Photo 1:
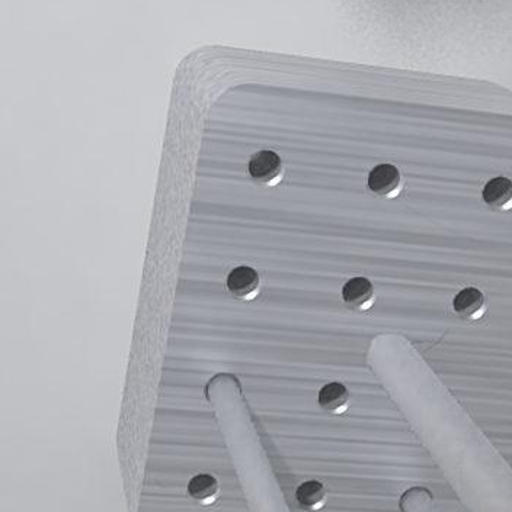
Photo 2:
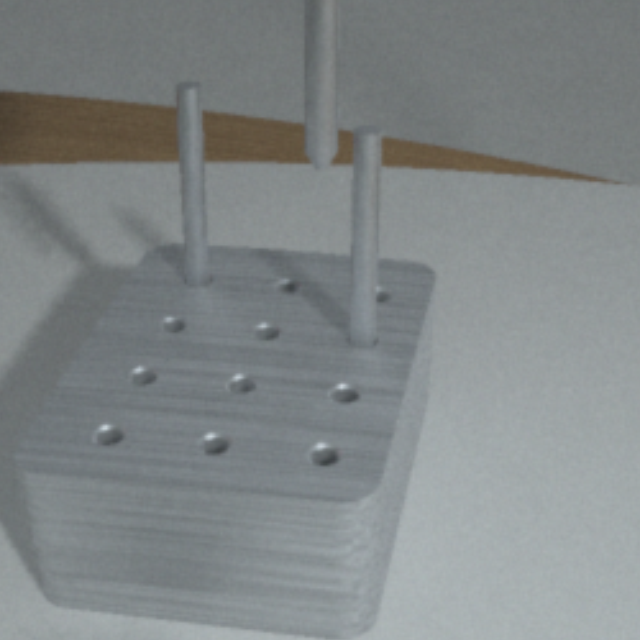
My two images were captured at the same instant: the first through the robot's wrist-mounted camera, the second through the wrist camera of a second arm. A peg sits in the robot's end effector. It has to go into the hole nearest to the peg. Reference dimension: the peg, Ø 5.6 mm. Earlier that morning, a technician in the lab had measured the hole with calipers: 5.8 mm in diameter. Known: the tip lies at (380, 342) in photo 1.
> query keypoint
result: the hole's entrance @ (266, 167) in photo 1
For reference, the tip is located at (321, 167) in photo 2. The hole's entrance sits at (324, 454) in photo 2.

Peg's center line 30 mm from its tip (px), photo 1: (488, 488)
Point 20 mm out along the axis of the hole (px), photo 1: (296, 205)
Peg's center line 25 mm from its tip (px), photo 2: (322, 27)
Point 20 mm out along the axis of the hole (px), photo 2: (324, 365)
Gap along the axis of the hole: 57 mm
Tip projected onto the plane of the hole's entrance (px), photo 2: (321, 439)
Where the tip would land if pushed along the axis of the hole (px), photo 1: (269, 193)

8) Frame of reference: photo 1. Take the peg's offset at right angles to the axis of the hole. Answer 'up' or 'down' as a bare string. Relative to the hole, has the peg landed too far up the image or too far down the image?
down

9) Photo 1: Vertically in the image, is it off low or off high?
Low

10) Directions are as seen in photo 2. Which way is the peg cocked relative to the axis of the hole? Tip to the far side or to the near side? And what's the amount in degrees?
0°
